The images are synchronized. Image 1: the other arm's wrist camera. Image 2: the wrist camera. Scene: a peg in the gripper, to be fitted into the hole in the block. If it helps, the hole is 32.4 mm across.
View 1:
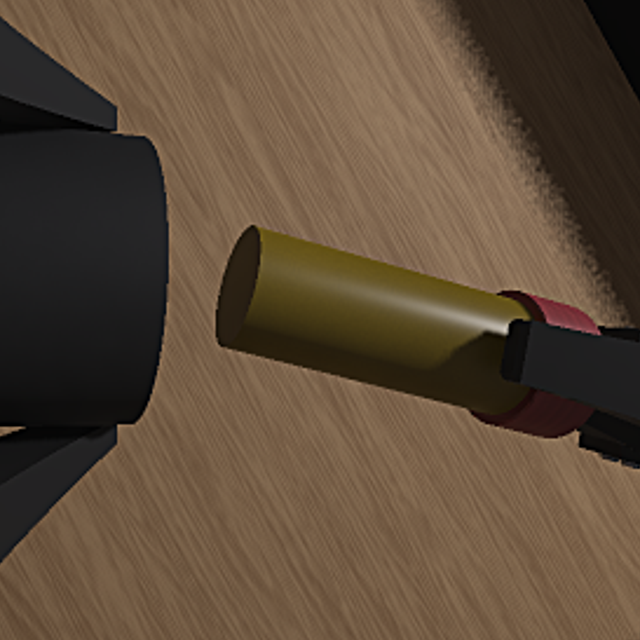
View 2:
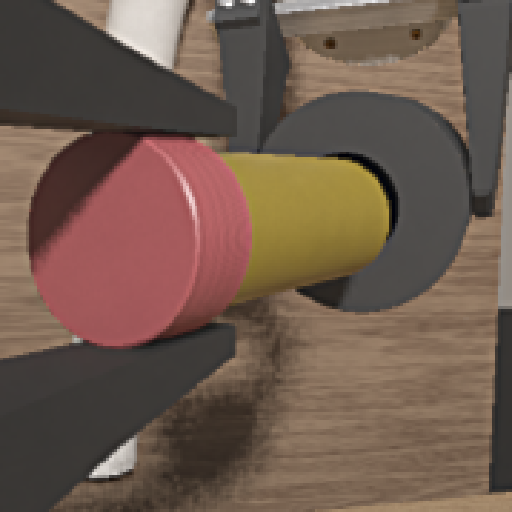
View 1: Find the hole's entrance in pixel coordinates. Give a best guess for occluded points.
(131,291)
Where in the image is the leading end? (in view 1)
(236,285)
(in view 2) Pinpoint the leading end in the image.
(334,217)
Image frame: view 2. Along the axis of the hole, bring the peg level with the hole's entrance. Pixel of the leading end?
(353,206)
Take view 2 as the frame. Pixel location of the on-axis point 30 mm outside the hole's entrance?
(322,219)
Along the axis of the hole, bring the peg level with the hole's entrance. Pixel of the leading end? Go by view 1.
(131,281)
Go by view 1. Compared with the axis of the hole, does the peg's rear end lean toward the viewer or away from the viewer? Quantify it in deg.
Toward, 5°
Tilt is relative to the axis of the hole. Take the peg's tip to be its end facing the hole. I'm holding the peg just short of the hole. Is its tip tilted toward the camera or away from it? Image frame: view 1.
Away from the camera.
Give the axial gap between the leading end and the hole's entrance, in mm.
26.4 mm
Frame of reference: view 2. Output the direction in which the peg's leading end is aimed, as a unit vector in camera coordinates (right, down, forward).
[0.44, 0.00, 0.90]
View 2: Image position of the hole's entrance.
(344,206)
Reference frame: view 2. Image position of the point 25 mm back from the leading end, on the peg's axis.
(290,221)
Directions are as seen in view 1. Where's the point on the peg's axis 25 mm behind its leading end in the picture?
(329,310)
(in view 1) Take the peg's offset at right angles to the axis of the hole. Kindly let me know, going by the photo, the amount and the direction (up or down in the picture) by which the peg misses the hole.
Up, 2.5 mm
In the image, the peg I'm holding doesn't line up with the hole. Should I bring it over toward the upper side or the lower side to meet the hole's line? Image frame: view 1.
lower
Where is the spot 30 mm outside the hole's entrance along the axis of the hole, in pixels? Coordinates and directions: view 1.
(249,296)
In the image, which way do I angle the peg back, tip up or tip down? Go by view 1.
Tip down
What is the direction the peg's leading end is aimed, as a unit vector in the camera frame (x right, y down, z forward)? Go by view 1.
[-0.95, -0.26, -0.16]
